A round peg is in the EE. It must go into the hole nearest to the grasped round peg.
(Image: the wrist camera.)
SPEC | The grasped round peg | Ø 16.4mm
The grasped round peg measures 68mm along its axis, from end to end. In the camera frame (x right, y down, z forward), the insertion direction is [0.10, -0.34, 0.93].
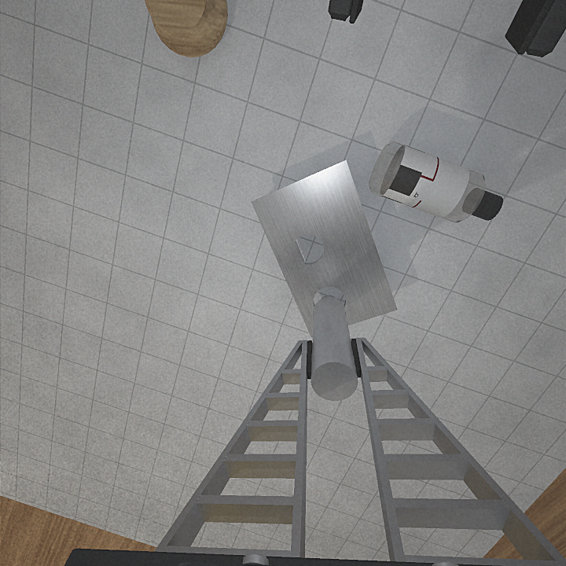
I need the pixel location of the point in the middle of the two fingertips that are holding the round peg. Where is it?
(331, 343)
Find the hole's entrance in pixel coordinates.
(329, 301)
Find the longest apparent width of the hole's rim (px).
33 px
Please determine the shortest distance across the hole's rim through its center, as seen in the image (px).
29 px
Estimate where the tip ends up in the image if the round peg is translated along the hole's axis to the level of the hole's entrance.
(328, 303)
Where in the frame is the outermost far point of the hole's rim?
(330, 316)
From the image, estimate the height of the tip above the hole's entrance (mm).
1 mm
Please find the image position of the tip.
(328, 304)
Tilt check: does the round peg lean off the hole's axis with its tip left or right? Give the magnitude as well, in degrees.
0°
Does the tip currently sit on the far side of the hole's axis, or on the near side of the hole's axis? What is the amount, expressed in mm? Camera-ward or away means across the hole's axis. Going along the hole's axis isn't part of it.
Far side, 1 mm
